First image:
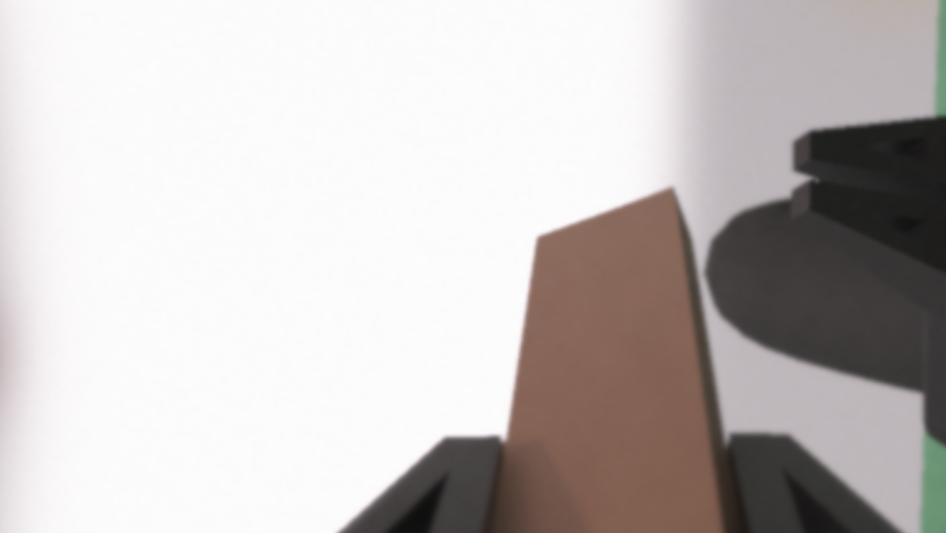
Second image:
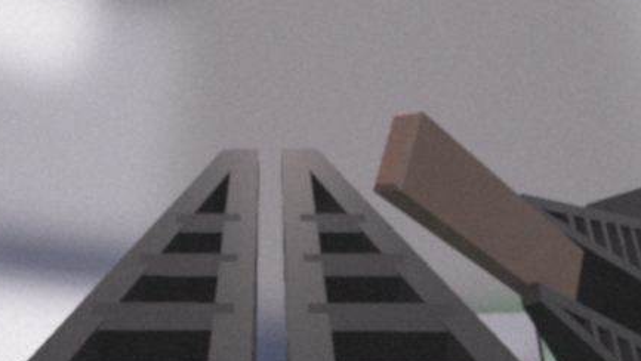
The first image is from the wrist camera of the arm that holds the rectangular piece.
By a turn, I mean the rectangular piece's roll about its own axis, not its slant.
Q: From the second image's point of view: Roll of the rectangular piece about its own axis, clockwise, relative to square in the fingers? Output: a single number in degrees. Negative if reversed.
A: 20.0

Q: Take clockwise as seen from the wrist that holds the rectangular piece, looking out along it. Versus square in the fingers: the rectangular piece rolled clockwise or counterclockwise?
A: counterclockwise

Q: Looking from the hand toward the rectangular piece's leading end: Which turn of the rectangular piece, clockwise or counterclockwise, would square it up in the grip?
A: clockwise
